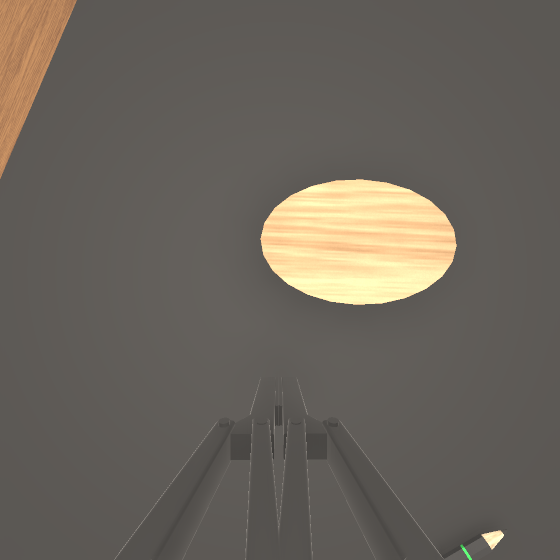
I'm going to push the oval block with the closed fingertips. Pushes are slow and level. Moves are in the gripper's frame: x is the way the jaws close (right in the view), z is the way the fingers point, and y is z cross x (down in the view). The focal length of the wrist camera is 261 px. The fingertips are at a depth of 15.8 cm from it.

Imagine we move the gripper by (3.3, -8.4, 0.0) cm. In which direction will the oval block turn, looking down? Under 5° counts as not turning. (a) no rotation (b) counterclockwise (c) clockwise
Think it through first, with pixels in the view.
The push goes from (278, 385) to (334, 247).
In the view, it goes mostly up.
The center of mass is at (352, 244). Projected to the push's height, it's at (356, 243).
The push's line passes left of the center of mass.
Pushing up, left of the center of mass, turns it clockwise.
Answer: c

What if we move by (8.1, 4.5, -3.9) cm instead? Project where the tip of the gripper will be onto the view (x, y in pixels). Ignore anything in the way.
(453, 518)

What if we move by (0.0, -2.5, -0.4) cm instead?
(278, 345)

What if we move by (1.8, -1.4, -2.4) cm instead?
(313, 379)
